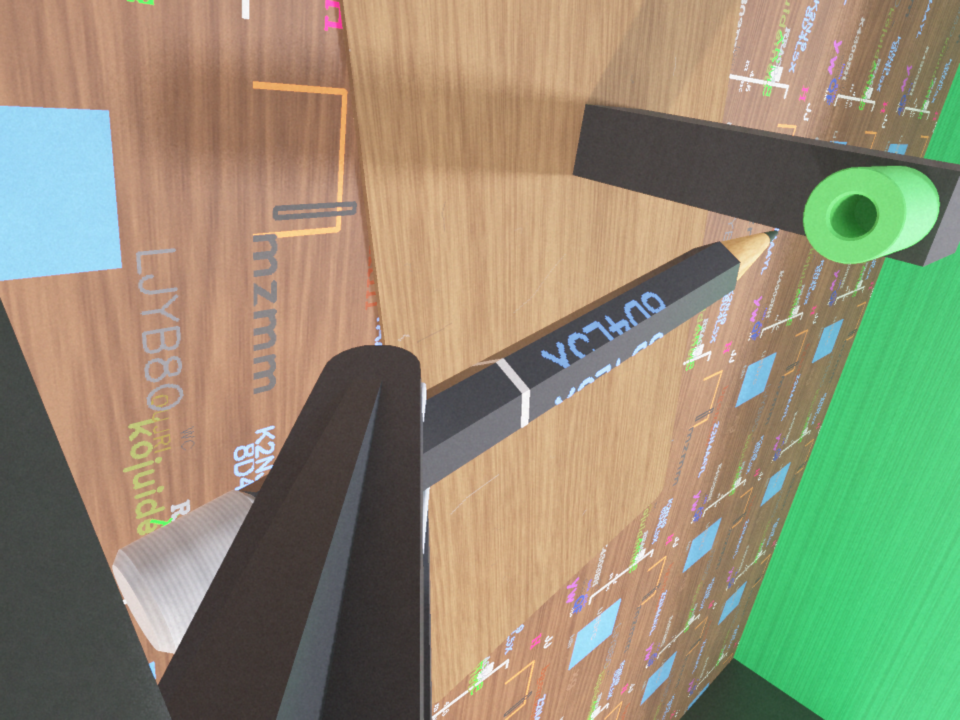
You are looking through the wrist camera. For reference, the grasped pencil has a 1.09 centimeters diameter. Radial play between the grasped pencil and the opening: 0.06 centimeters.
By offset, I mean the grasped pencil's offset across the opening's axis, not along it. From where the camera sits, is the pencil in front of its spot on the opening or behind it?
in front
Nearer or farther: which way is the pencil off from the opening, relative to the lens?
Nearer
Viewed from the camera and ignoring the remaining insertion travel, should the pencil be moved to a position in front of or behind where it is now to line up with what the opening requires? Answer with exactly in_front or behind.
behind
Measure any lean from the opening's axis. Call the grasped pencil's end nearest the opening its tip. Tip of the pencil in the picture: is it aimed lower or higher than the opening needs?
higher
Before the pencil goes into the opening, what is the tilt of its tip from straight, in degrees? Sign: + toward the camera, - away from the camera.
+4°
